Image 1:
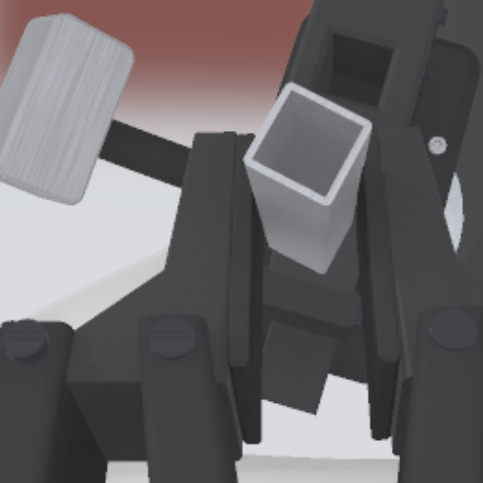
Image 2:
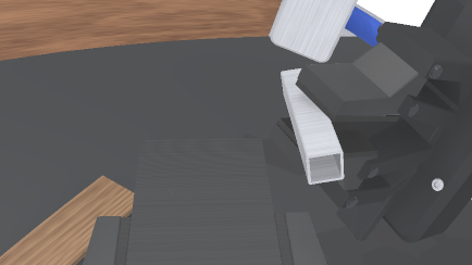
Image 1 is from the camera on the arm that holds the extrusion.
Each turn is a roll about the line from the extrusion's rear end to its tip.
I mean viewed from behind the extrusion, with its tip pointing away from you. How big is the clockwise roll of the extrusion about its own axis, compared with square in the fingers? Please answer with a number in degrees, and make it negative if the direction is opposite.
30
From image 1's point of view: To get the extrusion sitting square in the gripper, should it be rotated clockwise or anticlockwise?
Anticlockwise
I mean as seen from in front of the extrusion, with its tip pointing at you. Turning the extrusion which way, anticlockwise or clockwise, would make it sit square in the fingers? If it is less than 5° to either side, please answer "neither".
Clockwise
